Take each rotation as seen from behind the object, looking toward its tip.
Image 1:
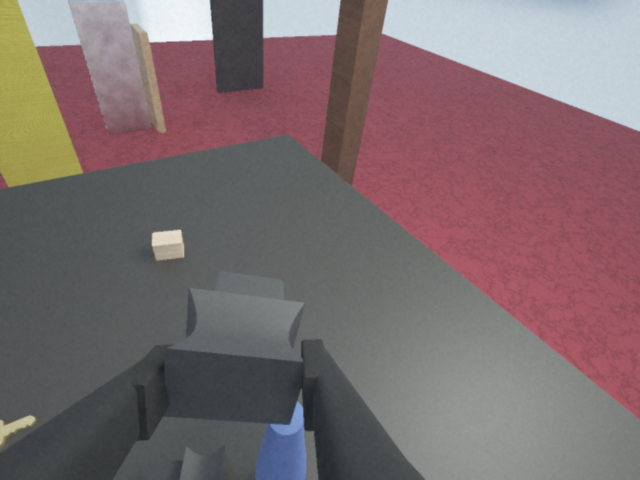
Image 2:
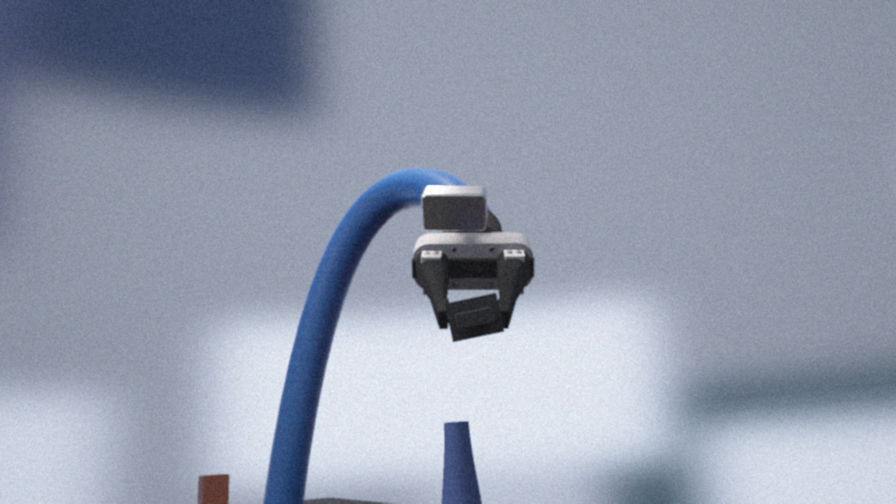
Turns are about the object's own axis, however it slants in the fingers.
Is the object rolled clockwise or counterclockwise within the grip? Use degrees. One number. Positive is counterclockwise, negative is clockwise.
-11
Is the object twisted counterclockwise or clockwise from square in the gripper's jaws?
clockwise
